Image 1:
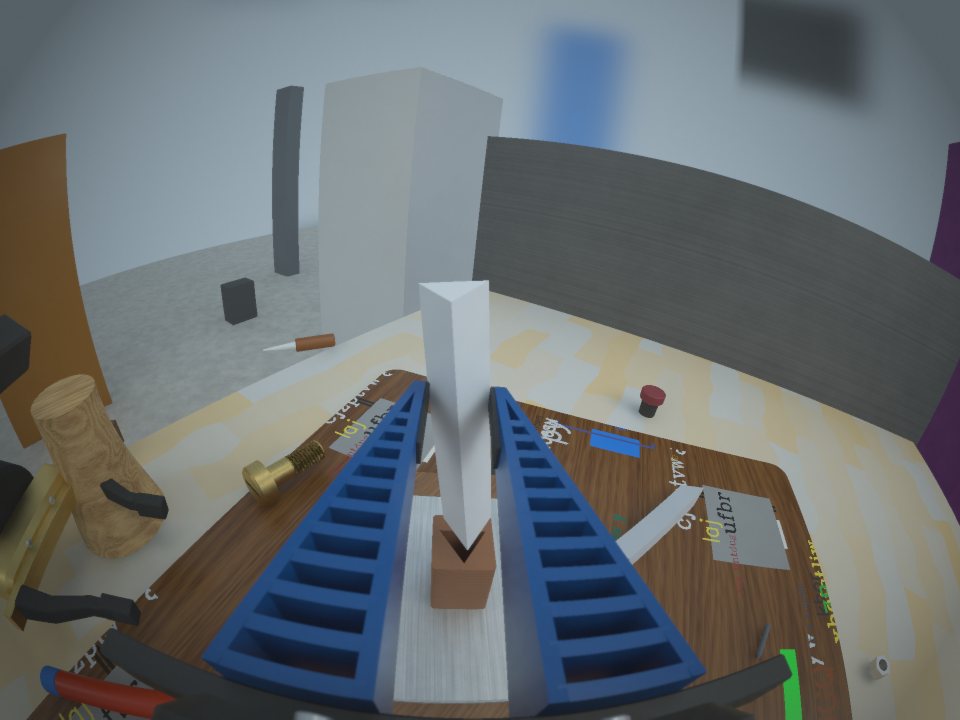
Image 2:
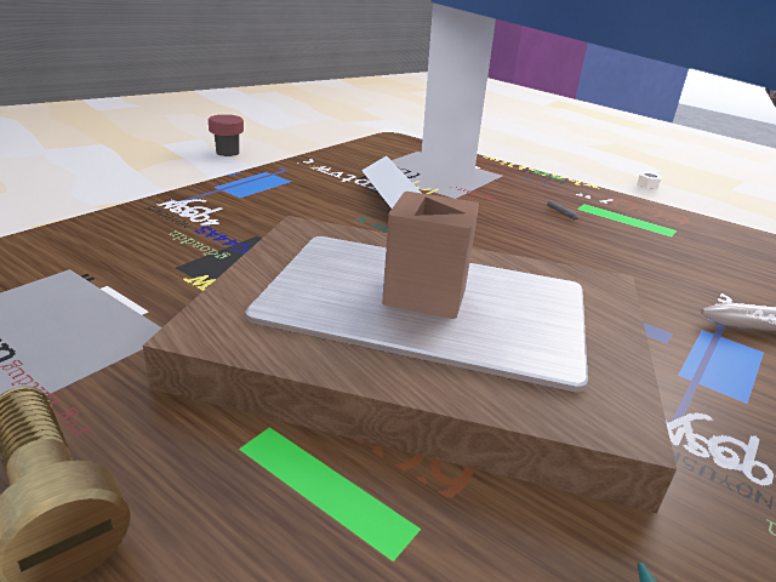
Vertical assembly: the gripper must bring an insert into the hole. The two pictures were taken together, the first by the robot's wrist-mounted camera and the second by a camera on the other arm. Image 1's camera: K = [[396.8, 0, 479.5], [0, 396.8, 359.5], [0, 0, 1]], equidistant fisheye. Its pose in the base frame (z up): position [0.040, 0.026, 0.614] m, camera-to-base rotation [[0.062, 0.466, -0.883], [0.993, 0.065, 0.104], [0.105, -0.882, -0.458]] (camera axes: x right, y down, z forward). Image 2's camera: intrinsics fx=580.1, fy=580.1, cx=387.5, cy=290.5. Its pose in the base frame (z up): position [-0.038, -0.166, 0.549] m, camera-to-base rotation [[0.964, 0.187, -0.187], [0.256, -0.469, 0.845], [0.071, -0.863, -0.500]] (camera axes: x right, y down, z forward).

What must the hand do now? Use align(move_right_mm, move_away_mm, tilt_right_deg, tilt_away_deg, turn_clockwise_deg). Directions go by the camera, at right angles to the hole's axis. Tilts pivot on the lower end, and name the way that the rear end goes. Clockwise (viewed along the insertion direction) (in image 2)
align(-0.8, -0.8, 1, 7, -2)
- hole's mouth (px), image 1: (463, 541)
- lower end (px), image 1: (467, 527)
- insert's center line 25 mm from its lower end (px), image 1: (464, 488)
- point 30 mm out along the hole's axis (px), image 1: (469, 497)
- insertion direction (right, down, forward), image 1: [-0.11, 0.88, 0.46]
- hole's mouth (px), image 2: (435, 208)
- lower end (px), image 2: (441, 180)
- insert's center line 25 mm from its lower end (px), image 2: (447, 114)
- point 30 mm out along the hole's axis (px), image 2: (444, 129)
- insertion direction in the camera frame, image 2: [-0.07, 0.86, 0.50]
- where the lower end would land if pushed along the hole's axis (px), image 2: (437, 207)
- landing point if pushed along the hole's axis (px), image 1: (465, 542)
